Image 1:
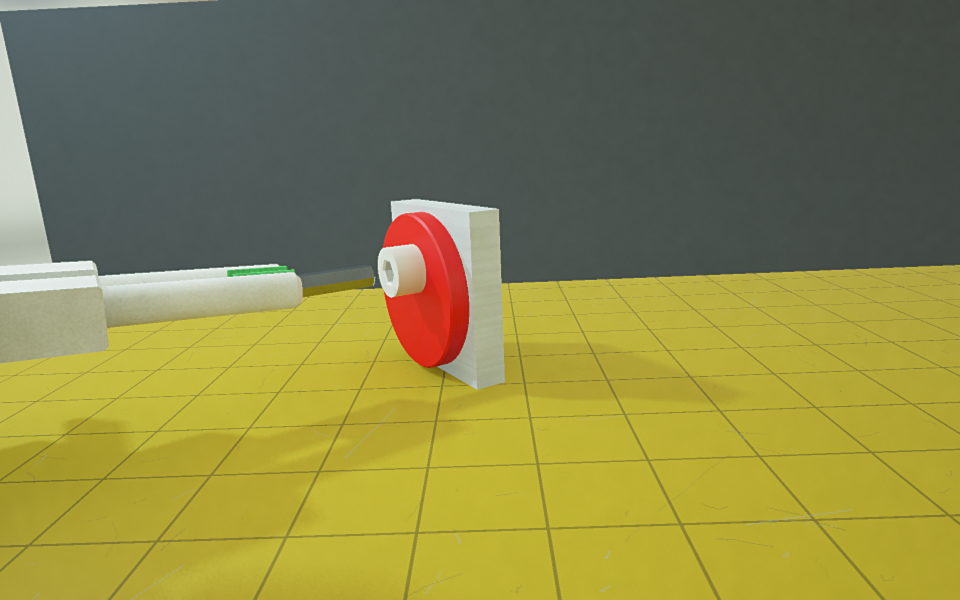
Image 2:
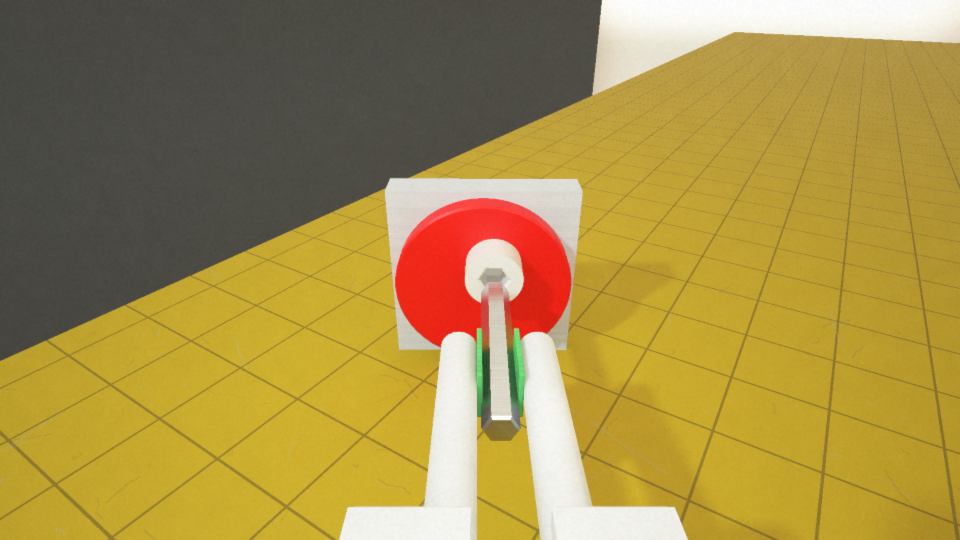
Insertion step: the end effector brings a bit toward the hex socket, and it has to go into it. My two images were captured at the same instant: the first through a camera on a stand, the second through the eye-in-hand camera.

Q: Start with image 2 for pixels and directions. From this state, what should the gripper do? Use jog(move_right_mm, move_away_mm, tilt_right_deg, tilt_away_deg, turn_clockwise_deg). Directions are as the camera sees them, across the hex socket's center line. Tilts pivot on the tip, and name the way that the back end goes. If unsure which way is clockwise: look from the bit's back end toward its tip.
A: jog(-0.1, 0.0, 0, 0, 0)

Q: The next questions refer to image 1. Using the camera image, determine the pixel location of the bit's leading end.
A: (371, 275)

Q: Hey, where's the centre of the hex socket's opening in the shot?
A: (387, 272)

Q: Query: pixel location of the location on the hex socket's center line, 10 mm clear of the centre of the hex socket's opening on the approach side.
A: (363, 276)

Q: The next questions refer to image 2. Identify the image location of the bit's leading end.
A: (495, 291)

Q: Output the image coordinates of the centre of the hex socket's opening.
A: (494, 280)

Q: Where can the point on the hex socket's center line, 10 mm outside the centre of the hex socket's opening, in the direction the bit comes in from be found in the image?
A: (494, 297)

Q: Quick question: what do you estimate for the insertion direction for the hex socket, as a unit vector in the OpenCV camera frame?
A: [0.01, -0.50, 0.86]

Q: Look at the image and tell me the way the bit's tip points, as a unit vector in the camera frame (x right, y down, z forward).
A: [0.01, -0.50, 0.87]

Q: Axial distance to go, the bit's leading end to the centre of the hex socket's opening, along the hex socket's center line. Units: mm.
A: 6.7 mm

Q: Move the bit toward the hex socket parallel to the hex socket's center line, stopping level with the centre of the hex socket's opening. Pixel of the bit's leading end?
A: (494, 280)

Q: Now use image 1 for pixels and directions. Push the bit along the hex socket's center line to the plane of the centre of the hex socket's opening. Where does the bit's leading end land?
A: (388, 272)
